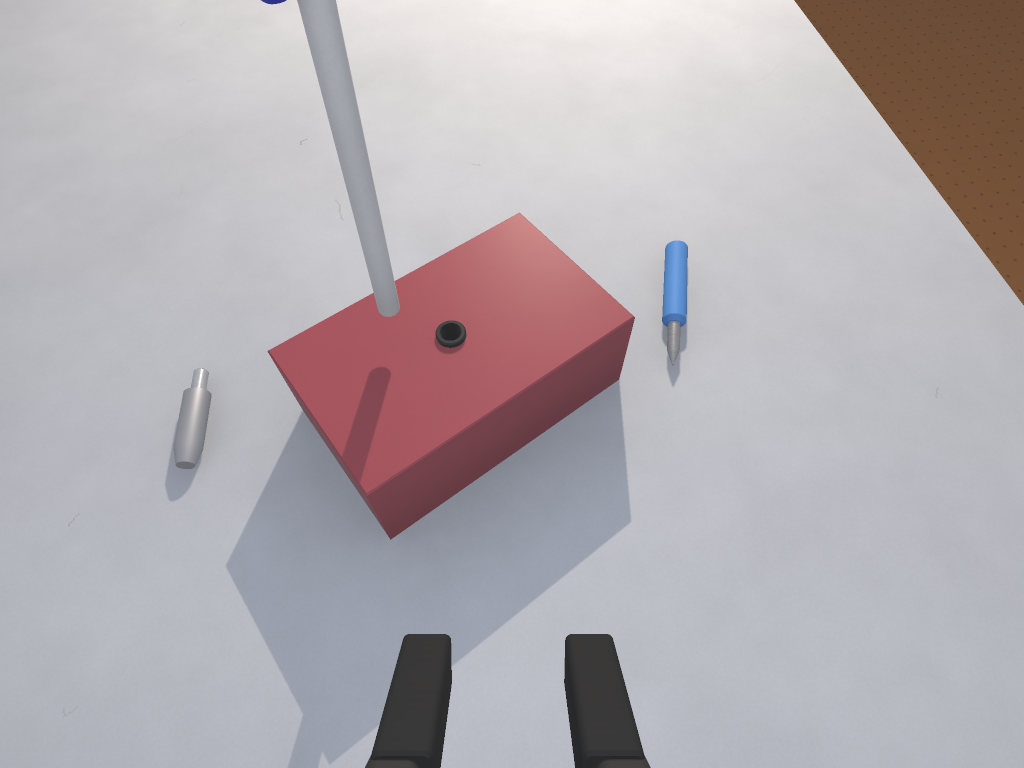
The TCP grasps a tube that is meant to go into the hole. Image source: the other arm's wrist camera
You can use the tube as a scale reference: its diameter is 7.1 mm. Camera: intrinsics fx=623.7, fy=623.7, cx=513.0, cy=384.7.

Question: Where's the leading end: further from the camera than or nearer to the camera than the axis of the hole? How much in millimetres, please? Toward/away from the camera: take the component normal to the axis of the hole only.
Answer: Further, 6.9 mm

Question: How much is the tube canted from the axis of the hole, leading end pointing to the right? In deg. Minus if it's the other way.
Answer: -2

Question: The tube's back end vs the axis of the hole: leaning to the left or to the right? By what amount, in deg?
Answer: Right, 2°

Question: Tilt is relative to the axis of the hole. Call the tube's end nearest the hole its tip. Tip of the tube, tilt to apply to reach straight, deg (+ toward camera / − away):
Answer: 3°

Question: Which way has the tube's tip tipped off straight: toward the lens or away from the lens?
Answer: Away from the lens, by 3°.
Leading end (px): (389,307)
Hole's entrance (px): (450,331)
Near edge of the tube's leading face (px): (390,316)
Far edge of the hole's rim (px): (448,323)
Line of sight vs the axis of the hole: 37°
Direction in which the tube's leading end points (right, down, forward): [-0.03, 0.49, 0.87]
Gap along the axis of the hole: 10.1 mm
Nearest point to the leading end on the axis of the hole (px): (447,313)
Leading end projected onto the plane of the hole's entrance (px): (394,326)
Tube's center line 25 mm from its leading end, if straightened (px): (373,253)
